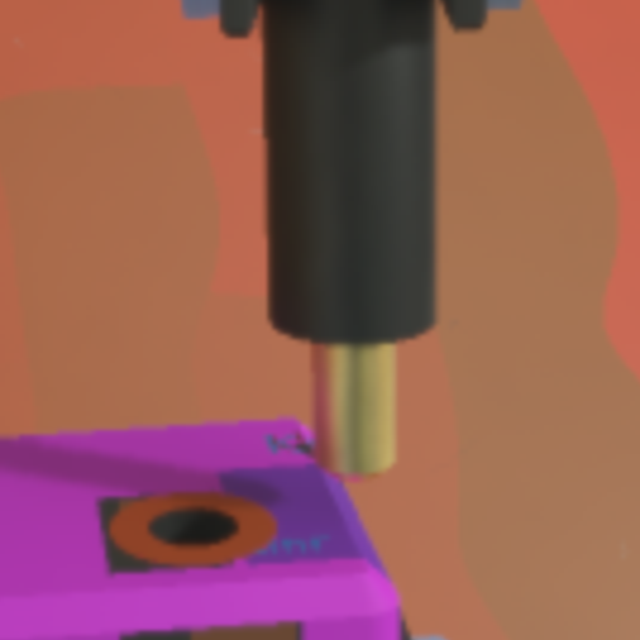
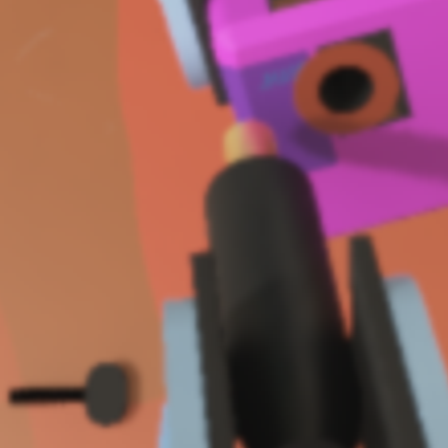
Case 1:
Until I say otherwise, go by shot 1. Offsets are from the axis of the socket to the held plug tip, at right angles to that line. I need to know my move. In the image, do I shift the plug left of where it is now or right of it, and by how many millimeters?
Left of it, 11 mm

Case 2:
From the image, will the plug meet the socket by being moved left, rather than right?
Yes

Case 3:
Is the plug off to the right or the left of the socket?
It's off to the right.

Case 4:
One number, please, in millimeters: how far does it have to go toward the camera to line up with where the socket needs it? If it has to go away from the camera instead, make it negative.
+2 mm

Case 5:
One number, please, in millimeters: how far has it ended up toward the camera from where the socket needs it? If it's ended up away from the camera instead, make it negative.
-2 mm

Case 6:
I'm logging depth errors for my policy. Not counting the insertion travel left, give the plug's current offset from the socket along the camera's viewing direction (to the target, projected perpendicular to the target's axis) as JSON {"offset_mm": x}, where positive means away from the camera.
{"offset_mm": 2}
